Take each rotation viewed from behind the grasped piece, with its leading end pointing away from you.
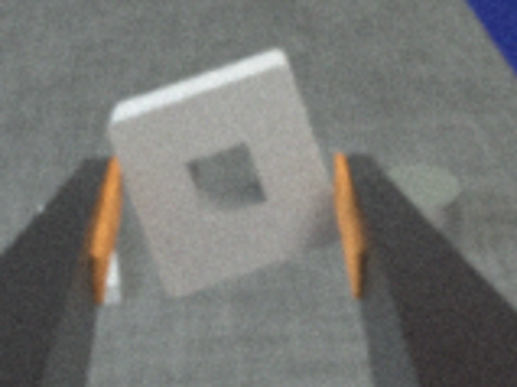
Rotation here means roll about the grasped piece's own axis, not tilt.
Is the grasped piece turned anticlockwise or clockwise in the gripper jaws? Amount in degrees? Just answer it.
anticlockwise, 18.8°
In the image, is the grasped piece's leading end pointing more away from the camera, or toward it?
away
